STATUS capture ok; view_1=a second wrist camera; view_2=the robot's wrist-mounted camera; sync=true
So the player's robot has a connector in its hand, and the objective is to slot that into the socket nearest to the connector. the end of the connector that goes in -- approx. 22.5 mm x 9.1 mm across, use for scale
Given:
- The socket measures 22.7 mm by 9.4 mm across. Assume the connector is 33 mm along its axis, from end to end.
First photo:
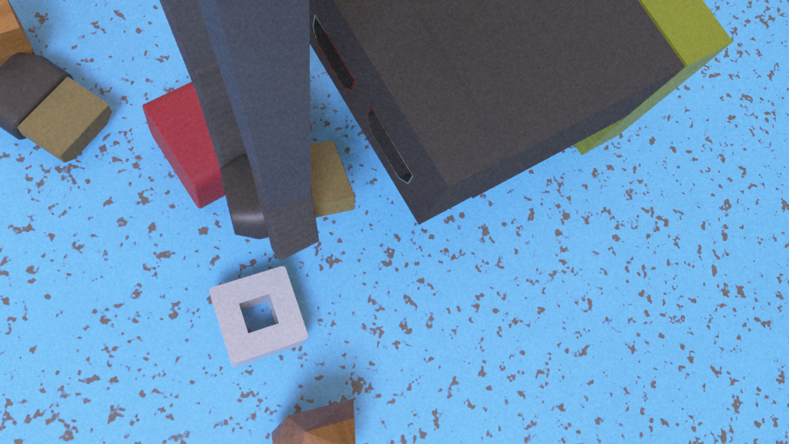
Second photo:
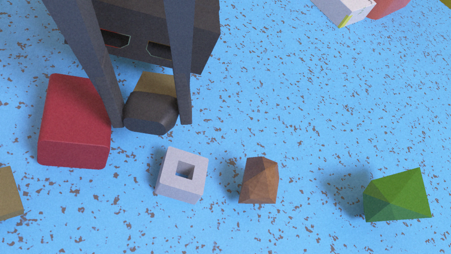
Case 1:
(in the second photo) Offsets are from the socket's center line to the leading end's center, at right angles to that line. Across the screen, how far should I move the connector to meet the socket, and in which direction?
1 mm to the right

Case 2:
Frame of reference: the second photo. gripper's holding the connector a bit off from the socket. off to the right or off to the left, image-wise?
to the left

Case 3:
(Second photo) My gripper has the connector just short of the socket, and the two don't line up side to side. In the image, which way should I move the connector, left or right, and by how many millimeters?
Right, 1 mm

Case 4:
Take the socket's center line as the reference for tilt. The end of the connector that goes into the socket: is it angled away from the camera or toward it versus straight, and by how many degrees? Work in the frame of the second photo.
Away from the camera, 3°

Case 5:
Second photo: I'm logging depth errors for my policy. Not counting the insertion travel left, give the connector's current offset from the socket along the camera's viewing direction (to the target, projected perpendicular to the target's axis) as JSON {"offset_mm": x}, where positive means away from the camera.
{"offset_mm": 7}

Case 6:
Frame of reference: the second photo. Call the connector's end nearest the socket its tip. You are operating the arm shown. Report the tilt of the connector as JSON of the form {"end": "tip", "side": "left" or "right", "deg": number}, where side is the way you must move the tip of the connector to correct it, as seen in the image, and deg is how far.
{"end": "tip", "side": "left", "deg": 15}

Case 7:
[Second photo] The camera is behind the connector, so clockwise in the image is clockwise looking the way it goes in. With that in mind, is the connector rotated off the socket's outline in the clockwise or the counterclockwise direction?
It's rotated off in the counterclockwise direction.

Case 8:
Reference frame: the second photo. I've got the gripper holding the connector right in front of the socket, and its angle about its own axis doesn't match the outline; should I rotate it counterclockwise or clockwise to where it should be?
Rotate it 22° clockwise.

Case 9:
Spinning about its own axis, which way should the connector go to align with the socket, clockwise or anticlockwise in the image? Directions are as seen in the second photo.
It should go clockwise.
